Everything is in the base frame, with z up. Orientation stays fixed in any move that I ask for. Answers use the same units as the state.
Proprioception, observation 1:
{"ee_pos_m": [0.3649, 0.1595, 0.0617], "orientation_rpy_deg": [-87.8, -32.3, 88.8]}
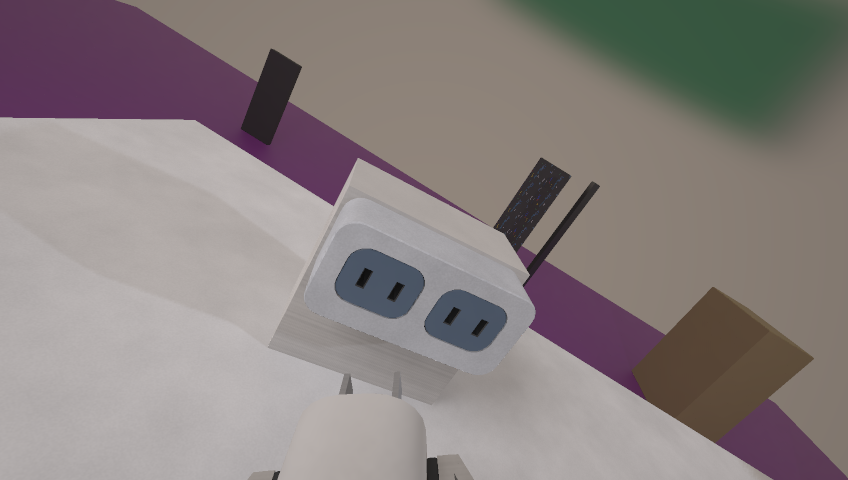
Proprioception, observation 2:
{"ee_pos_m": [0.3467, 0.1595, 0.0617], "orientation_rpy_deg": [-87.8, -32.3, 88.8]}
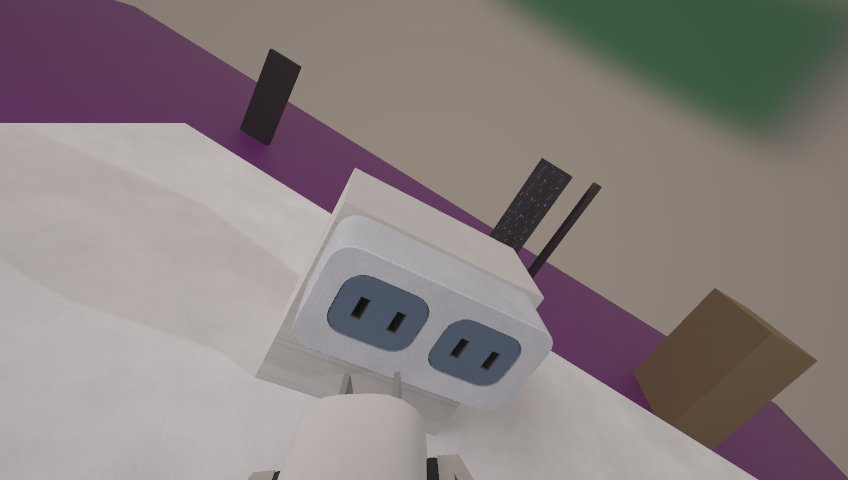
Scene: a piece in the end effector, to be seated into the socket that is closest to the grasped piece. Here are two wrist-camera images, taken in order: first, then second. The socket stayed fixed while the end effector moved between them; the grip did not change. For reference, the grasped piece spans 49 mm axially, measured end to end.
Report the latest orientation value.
[-87.8, -32.3, 88.8]
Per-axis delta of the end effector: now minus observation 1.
[-0.0182, 0.0000, 0.0000]
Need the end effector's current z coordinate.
0.0617
